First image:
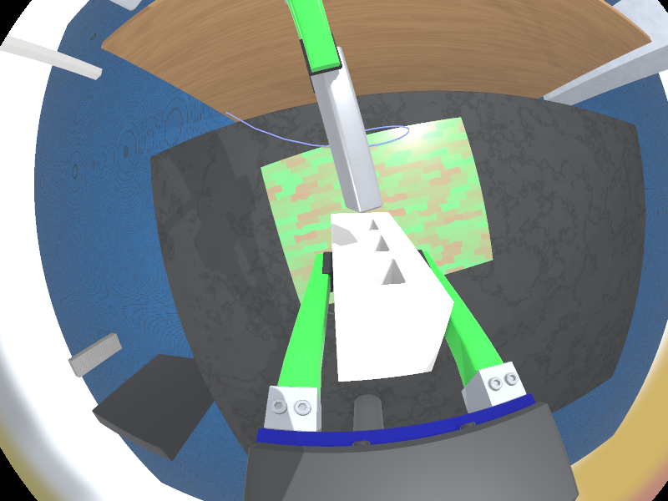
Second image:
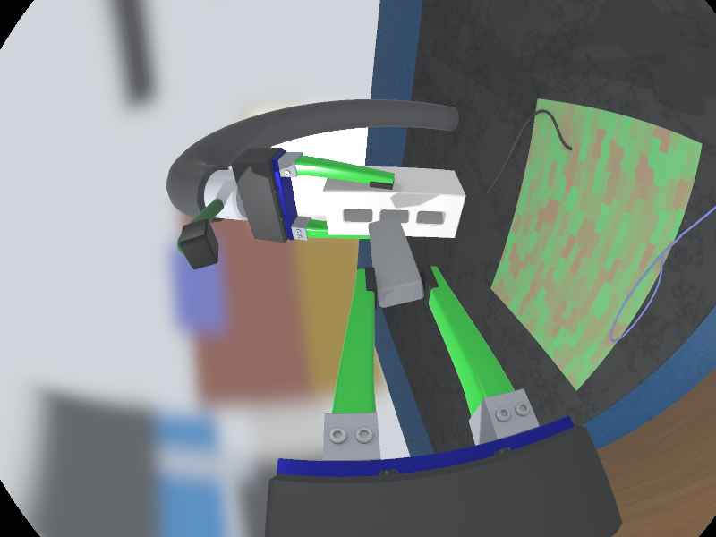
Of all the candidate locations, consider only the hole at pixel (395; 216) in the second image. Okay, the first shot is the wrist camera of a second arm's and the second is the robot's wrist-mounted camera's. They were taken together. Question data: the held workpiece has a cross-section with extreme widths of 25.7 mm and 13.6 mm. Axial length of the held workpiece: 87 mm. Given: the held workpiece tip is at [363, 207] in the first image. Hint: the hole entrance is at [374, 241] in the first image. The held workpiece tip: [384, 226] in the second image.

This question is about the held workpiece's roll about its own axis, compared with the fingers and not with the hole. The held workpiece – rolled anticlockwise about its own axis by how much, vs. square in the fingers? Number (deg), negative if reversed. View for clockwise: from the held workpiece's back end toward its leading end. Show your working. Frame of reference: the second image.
Across its leading end, its midline runs from [370, 230] to [398, 223]
Square in the fingers, that would run from [370, 226] to [398, 226]
So it's rolled about 14° anticlockwise
Final answer: 14

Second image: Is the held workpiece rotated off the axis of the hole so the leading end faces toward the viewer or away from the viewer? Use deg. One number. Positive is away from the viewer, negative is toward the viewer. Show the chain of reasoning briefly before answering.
Leading end at [384, 226]
50 mm back along its center line: [392, 259]
If it were straight, that would be at [384, 272]
The difference has a component of 11.4 px toward the viewer
At about 1.01 px/mm, that's 11.4 / 1.01 = 11.3 mm
Its back end leans asin(11.3 / 50) = 13° that way, so its leading end points away from the viewer
Final answer: 13

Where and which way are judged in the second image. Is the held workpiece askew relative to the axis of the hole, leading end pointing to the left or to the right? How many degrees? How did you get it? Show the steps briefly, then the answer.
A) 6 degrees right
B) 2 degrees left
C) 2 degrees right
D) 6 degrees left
Leading end at [384, 226]
50 mm back along its center line: [392, 259]
If it were straight, that would be at [384, 272]
The difference has a component of 8.1 px to the right
At about 1.49 px/mm, that's 8.1 / 1.49 = 5.4 mm
Its back end leans asin(5.4 / 50) = 6° that way, so its leading end points to the left
Final answer: D

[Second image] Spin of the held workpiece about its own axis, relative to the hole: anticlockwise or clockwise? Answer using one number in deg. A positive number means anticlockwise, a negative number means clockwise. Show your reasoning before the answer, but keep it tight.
Across its leading end, its midline runs from [370, 230] to [398, 223]
Matched to the hole, that would run from [370, 226] to [398, 226]
So it's rolled about 14° anticlockwise
Final answer: 14

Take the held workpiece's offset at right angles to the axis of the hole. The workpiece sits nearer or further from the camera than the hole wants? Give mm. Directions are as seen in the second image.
Nearer, 9.4 mm.

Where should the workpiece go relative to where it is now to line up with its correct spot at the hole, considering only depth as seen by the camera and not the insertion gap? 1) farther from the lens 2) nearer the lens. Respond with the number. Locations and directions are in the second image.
1
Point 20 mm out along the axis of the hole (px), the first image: [375, 210]
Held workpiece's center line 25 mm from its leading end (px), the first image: [352, 162]
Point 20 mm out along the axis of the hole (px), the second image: [395, 231]
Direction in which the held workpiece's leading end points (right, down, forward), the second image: [-0.06, -0.55, 0.83]
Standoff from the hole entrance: 24.9 mm
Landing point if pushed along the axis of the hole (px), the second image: [384, 208]
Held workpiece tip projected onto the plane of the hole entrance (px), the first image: [362, 248]
